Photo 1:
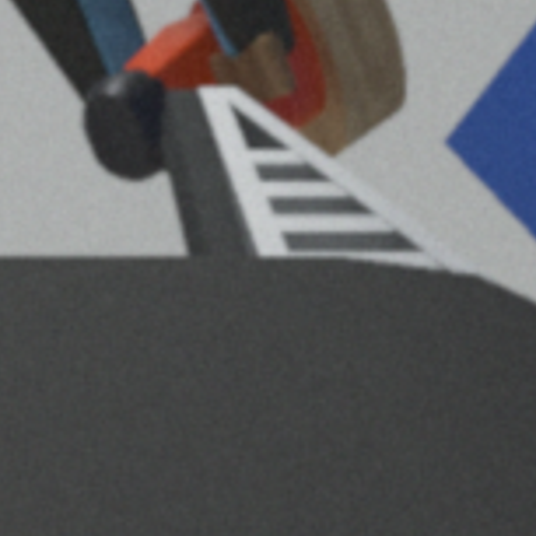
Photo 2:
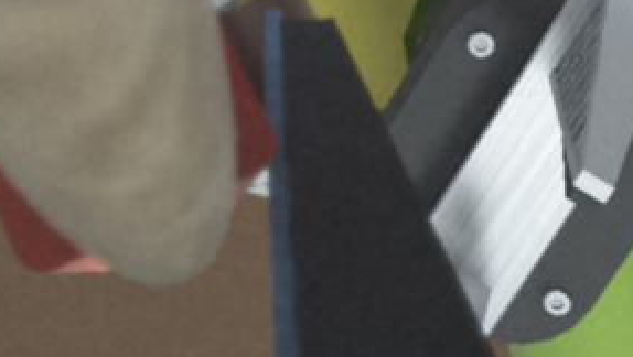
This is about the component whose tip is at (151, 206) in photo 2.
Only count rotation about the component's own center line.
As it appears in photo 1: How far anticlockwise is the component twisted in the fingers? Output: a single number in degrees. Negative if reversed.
-24

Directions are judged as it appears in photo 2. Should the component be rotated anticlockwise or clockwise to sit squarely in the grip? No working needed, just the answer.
Clockwise

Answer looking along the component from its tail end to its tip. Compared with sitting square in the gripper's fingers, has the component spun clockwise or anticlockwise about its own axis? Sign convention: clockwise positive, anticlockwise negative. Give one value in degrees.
-24
